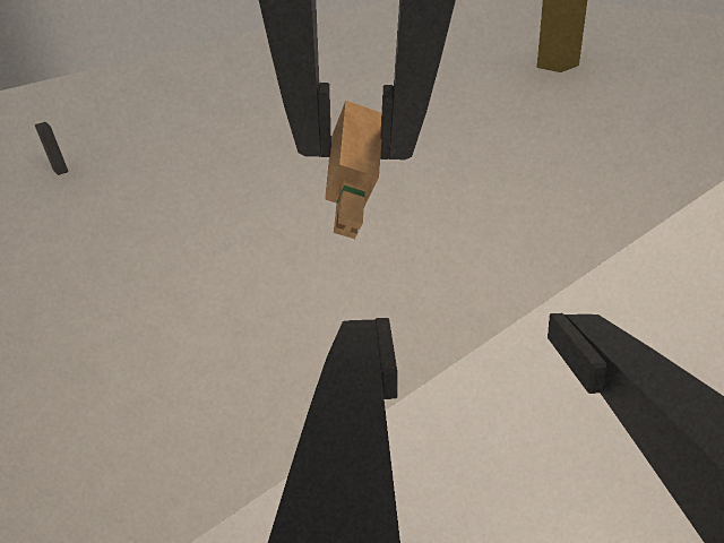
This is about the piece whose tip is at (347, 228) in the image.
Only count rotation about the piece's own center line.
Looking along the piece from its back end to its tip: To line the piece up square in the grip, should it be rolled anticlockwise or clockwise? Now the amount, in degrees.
Clockwise, 19.1°

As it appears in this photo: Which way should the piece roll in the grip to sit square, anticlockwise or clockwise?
Anticlockwise

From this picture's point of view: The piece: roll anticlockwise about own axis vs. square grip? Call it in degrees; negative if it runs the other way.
-19.1

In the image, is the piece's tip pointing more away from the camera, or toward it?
Toward

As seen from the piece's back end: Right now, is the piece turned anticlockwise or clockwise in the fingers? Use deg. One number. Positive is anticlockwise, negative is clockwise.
19.1
